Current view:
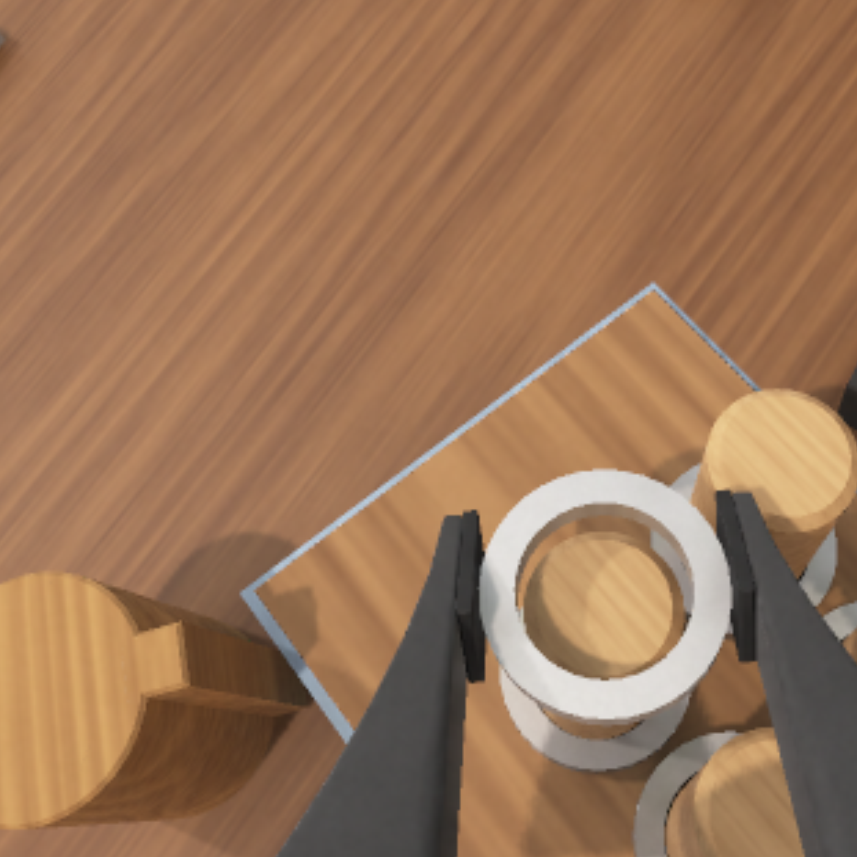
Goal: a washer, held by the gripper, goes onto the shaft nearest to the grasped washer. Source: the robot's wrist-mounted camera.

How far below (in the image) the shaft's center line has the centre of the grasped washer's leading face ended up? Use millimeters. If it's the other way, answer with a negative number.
-0.1
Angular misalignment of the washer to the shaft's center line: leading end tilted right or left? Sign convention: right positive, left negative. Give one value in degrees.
3
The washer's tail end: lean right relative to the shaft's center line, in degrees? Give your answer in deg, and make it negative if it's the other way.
-3
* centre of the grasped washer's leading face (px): [604, 599]
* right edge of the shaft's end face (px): [672, 605]
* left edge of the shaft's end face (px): [535, 606]
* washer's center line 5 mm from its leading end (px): [604, 590]
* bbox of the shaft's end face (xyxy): [535, 540, 672, 675]
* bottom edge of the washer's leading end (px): [608, 725]
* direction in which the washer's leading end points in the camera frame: [0.08, 0.45, 0.89]
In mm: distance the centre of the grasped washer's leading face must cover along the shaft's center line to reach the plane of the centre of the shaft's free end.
Can't tell exactly from nearly end-on: roughly 0 to 7 mm. A side view would help.
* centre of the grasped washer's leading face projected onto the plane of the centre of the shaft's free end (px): [604, 605]
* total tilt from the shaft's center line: 3°
